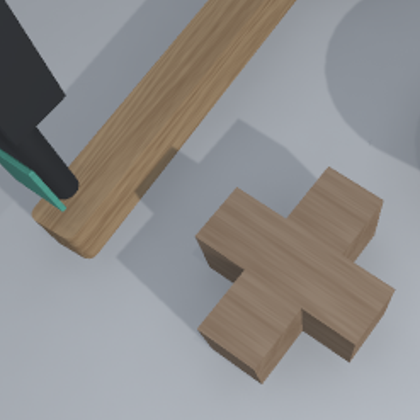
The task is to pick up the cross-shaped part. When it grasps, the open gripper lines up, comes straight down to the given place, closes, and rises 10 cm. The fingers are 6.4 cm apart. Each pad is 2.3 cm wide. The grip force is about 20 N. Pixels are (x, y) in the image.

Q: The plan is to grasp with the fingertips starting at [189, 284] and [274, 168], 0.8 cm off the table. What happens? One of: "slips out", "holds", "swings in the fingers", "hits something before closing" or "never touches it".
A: holds
